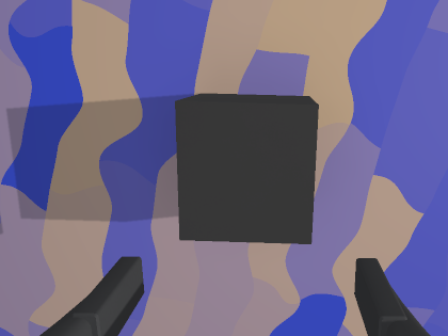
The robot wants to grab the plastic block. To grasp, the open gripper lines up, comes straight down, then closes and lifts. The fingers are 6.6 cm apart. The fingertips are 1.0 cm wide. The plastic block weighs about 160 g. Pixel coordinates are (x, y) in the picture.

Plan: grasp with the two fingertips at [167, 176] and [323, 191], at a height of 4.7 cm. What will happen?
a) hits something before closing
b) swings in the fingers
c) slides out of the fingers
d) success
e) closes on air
d
